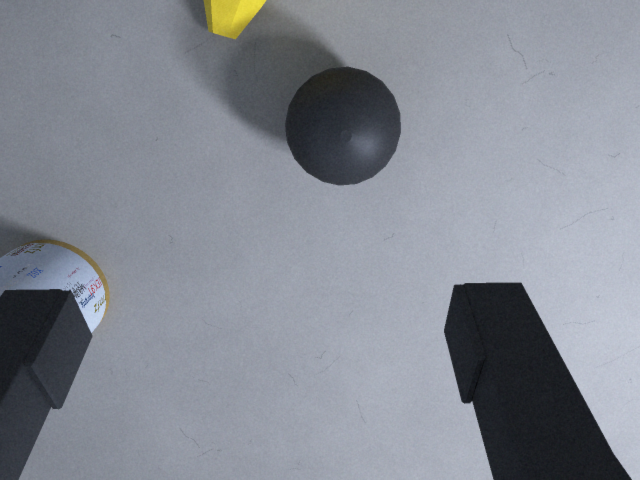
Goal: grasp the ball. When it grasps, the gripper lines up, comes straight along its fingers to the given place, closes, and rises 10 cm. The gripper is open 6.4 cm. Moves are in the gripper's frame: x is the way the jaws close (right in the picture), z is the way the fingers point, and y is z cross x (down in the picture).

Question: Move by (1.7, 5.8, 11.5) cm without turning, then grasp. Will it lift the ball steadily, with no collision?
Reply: No
